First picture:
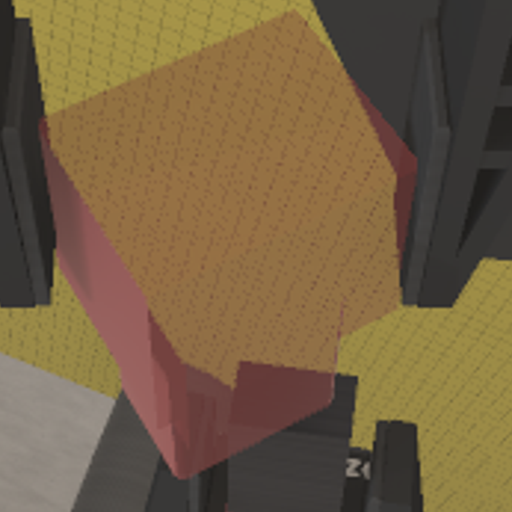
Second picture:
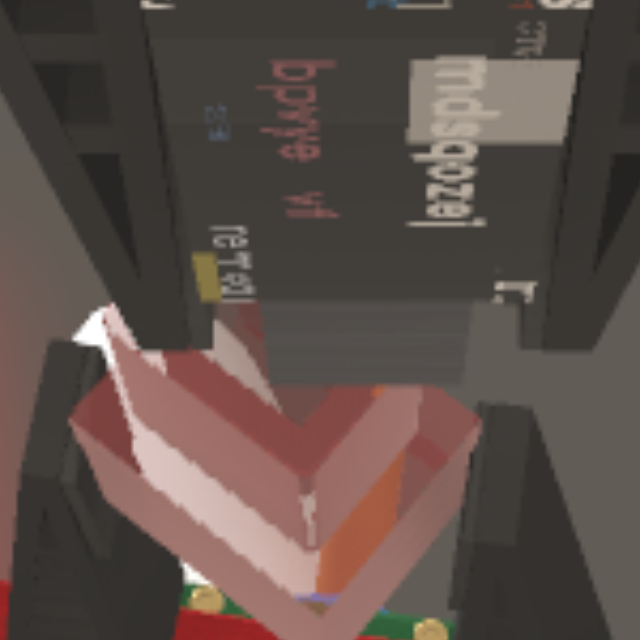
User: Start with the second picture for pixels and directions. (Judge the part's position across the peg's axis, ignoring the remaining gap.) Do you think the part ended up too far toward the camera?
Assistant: No

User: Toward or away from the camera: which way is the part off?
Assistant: Away from the camera

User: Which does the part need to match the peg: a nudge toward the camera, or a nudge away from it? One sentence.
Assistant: It needs a nudge toward the camera.

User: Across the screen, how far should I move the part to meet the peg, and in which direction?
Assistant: 8.5 mm to the right

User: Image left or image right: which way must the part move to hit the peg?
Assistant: Image right
